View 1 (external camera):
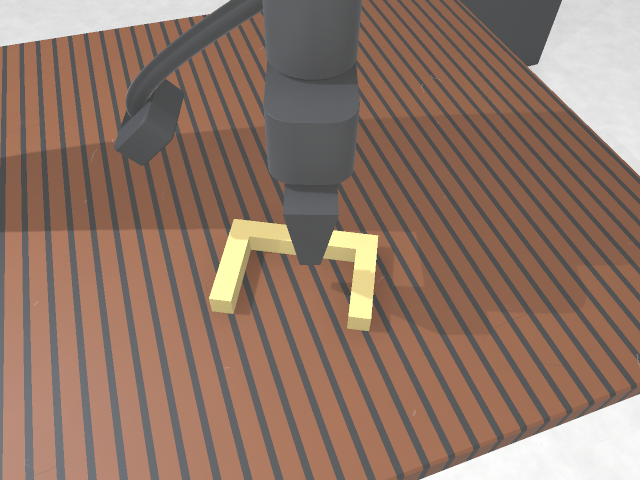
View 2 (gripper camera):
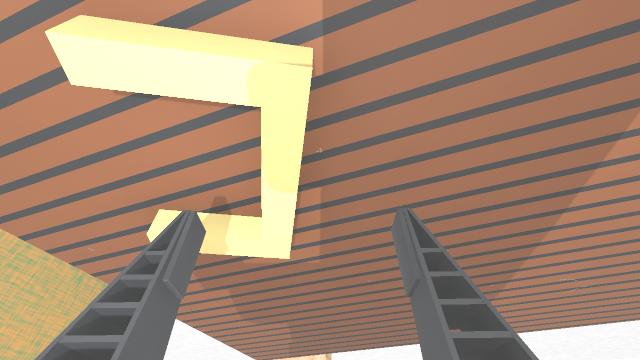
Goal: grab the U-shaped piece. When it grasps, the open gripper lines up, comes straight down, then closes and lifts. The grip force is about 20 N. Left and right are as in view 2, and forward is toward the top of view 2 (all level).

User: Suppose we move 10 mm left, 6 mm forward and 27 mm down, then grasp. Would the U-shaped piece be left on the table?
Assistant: No.

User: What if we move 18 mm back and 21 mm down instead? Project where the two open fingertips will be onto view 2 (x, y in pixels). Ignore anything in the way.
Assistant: (222, 210) and (380, 208)

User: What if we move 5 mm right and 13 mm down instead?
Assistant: (220, 199) and (399, 197)

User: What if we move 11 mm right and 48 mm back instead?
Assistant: (244, 271) and (396, 269)

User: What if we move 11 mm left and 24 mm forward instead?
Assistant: (156, 183) and (377, 181)

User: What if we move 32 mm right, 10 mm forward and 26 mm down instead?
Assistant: (275, 167) and (451, 166)

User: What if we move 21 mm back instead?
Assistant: (213, 246) and (386, 244)
